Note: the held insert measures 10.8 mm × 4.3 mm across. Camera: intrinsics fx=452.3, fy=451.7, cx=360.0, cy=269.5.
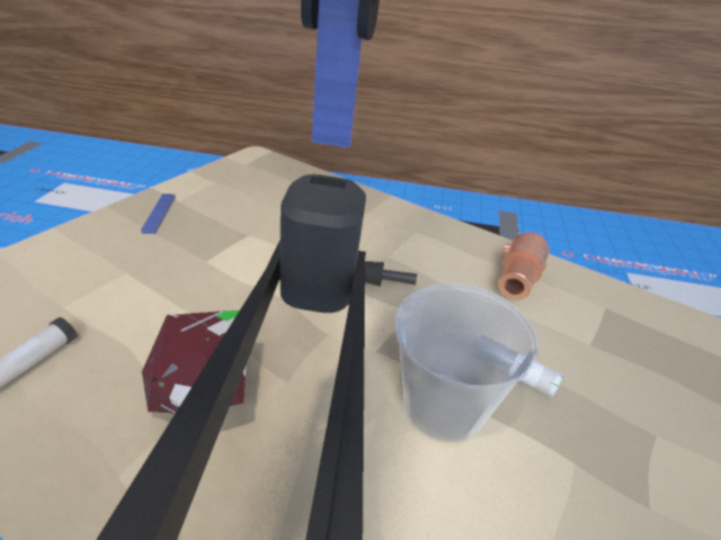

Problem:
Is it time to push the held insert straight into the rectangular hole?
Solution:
Yes. It's lined up and straight, so guide it straight in.
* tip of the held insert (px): x=331, y=141
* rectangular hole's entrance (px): x=328, y=182
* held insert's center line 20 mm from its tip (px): x=337, y=69
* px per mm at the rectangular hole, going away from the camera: 1.6
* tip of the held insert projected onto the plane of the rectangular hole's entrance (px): x=328, y=182
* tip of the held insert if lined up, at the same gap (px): x=331, y=141
